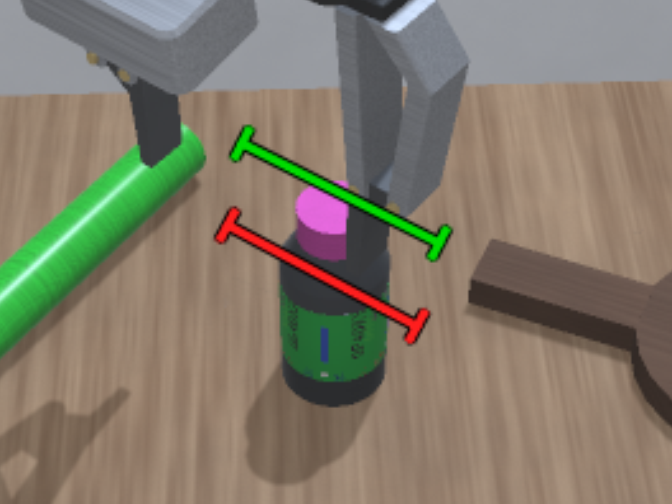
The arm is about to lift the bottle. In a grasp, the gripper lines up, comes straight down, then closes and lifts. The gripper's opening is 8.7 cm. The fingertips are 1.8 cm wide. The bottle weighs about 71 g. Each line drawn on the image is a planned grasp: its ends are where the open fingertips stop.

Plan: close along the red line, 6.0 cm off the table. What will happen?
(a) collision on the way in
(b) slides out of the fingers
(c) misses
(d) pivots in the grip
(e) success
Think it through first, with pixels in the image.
Open fingertips: (227, 225) and (416, 326)
Way in: clear.
The fingers overlap it by 2.6 cm from their tips.
Width at the pads: 4.1 cm
Once gripped, the pads press on it about 5° from head-on.
Weight: about 71 g
Center of mass: (334, 300), 0.8 cm horizontally from the middle of where it's gripped
The pads can hold that.
Answer: e
